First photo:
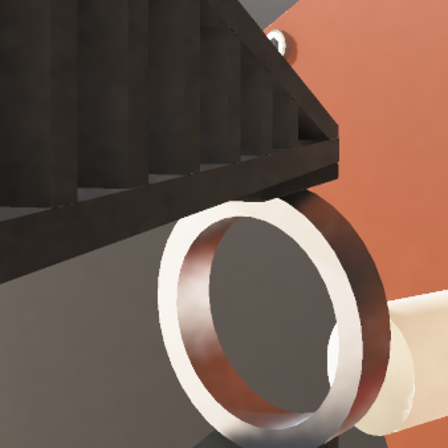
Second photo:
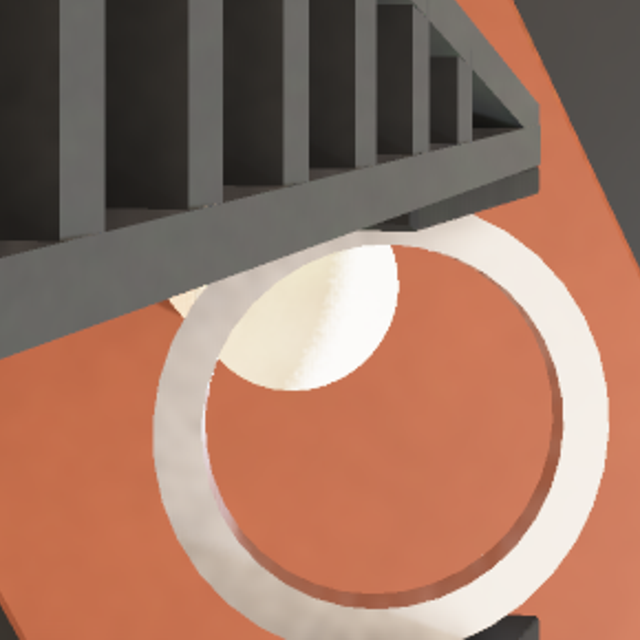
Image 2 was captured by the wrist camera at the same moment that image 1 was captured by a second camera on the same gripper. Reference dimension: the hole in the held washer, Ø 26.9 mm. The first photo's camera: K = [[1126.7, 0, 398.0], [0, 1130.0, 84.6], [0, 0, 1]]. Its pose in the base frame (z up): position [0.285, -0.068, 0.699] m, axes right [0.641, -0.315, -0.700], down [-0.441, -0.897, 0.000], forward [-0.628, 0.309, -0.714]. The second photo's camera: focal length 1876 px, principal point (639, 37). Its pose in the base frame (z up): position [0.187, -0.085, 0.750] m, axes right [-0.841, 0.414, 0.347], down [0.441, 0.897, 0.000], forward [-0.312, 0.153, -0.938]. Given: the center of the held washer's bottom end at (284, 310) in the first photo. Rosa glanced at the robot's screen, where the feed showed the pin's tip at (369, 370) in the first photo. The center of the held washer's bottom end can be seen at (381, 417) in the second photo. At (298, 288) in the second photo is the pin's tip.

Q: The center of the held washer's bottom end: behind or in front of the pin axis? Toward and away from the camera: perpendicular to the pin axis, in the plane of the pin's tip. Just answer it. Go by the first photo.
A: behind
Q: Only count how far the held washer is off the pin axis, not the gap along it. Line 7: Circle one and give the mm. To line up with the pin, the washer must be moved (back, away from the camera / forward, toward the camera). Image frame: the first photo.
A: Forward, toward the camera, 1.8 mm
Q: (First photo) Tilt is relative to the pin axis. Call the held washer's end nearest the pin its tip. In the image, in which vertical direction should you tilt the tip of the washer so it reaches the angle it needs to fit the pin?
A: Down
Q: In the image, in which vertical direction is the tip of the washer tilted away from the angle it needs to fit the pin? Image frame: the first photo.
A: Up
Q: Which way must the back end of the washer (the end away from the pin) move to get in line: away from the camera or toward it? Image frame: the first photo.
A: Away from the camera
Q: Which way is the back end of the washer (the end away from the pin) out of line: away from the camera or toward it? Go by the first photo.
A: Toward it
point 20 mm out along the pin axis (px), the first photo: (249, 401)
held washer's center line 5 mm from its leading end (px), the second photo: (385, 423)
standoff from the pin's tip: 10.7 mm
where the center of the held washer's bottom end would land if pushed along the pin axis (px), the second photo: (353, 392)
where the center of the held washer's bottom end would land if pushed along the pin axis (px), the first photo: (345, 298)
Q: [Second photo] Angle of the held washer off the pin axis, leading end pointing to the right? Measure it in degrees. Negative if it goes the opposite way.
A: 10
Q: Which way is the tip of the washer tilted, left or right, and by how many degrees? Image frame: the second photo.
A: Right, 10 degrees
